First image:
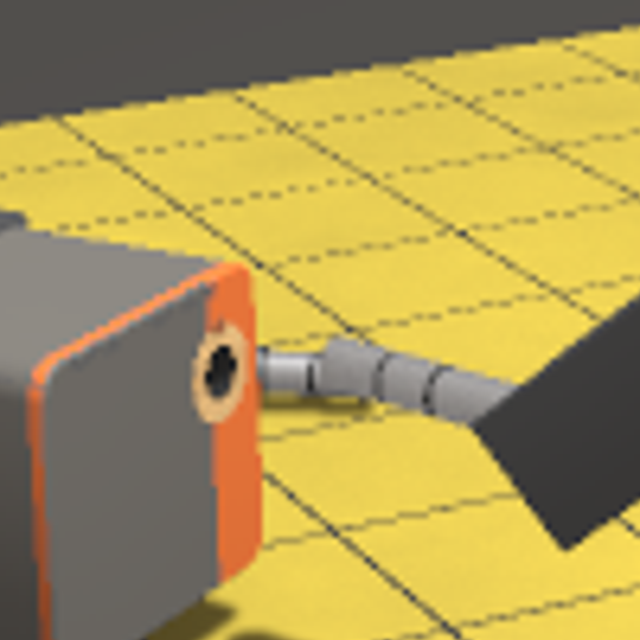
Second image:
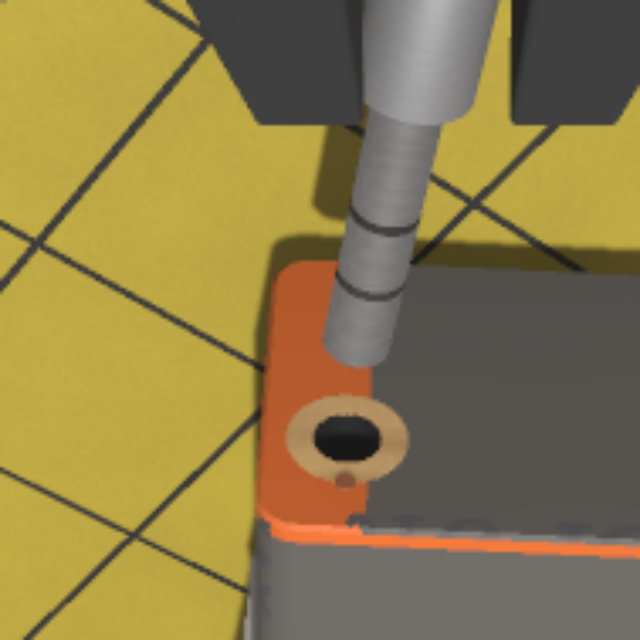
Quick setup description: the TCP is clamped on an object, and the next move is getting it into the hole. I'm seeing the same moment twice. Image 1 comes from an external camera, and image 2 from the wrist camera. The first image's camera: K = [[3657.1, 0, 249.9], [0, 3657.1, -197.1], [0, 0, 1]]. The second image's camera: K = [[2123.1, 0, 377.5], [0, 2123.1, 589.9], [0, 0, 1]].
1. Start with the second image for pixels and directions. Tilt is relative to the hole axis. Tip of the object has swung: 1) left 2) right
1
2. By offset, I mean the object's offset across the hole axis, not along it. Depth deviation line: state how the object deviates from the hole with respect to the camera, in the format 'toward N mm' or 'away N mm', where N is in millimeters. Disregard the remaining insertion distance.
toward 4.3 mm
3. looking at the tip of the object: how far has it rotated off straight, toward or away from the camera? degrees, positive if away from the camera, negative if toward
-1.9°
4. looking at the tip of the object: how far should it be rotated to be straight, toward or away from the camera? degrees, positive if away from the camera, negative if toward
+1.9°
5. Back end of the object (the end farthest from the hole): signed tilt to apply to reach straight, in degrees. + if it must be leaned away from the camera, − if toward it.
-1.9°
